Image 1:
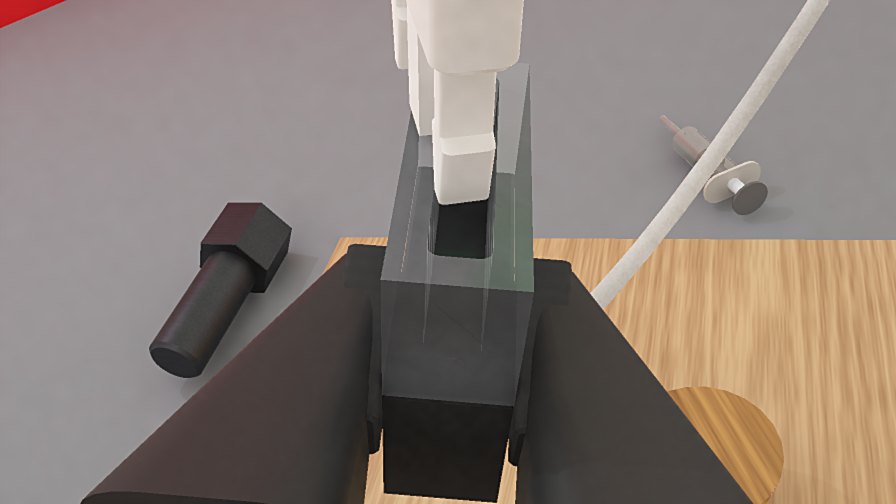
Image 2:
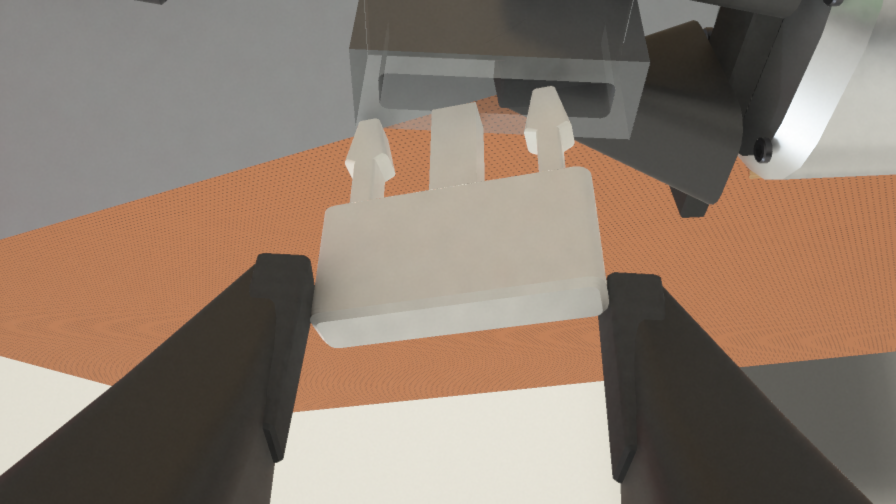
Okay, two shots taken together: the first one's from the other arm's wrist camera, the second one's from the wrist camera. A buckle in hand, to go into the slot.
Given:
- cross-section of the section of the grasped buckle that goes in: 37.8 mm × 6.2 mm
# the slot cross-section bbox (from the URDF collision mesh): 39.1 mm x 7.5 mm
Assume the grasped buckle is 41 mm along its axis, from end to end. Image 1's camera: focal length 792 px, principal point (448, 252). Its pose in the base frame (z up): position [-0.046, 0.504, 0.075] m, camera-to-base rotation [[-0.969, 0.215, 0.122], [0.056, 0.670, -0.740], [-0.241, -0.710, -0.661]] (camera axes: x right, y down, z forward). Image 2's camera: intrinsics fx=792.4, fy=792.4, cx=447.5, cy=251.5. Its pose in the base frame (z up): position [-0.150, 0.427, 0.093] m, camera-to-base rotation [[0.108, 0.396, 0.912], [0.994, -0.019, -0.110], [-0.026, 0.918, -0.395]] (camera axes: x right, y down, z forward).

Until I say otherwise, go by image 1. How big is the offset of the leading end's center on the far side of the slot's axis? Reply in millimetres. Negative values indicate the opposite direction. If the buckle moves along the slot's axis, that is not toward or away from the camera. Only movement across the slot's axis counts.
6.2
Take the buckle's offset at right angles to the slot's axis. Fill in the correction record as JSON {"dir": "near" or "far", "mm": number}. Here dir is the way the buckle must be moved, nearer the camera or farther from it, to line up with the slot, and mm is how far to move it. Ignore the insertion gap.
{"dir": "near", "mm": 6.2}
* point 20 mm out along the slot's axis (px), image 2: (495, 181)
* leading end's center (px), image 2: (457, 117)
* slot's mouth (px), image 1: (467, 153)
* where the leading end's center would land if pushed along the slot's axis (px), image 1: (437, 123)
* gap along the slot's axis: 0.6 mm
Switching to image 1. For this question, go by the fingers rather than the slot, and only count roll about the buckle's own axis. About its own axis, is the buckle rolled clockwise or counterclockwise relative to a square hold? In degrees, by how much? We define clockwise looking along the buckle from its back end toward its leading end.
15.4° counterclockwise
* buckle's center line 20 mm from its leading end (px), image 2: (457, 205)
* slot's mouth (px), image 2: (495, 96)
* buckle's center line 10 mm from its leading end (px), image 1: (437, 53)
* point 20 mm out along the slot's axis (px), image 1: (479, 5)
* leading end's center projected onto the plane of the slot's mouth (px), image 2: (458, 115)
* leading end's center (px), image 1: (437, 119)
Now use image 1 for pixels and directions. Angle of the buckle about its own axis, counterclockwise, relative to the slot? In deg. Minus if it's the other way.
15.5
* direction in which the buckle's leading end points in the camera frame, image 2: [0.01, -0.79, 0.61]
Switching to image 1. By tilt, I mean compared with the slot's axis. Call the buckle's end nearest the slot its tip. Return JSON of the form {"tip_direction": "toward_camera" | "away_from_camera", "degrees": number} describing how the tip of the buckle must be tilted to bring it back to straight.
{"tip_direction": "toward_camera", "degrees": 1.6}
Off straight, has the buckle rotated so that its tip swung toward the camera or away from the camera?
Away from the camera
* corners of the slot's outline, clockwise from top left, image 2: (377, 72), (617, 83), (608, 118), (379, 108)
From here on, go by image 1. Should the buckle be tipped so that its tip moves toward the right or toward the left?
Its tip should move toward the left.
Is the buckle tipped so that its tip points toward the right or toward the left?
Its tip points toward the right.
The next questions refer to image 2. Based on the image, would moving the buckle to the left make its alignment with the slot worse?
Yes
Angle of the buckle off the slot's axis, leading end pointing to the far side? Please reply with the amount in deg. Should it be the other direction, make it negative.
-2.1
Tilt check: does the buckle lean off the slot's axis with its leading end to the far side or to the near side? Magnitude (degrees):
2.1° to the near side
